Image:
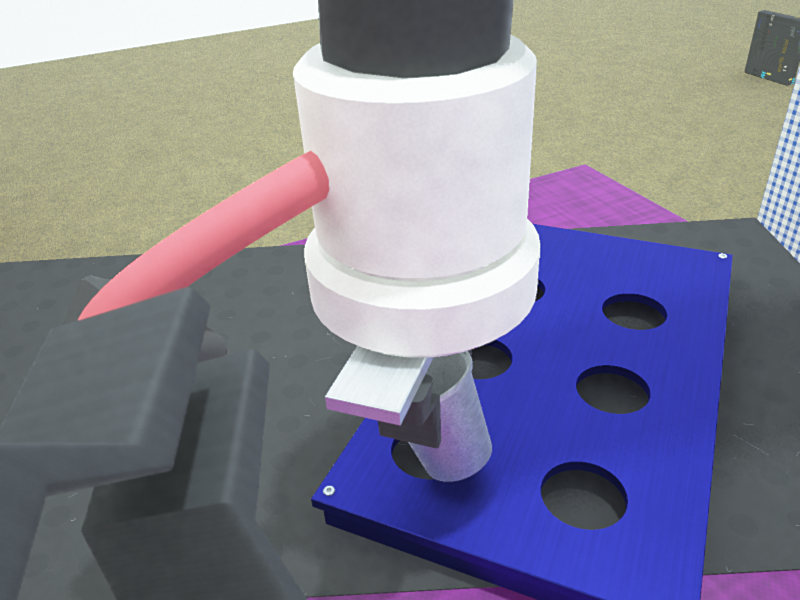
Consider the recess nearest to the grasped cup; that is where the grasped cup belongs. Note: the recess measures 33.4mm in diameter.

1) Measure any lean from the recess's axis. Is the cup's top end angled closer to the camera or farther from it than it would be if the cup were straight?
It's angled farther from the camera.
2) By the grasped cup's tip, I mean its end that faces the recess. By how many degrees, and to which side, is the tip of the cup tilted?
19° to the right
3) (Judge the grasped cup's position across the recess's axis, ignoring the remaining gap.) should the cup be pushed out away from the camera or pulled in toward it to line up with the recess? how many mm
pushed out away from the camera, 10 mm
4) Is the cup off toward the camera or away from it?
toward
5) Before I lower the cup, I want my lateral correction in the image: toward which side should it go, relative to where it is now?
The left.
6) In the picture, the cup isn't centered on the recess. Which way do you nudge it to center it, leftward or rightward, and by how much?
Leftward, 12 mm
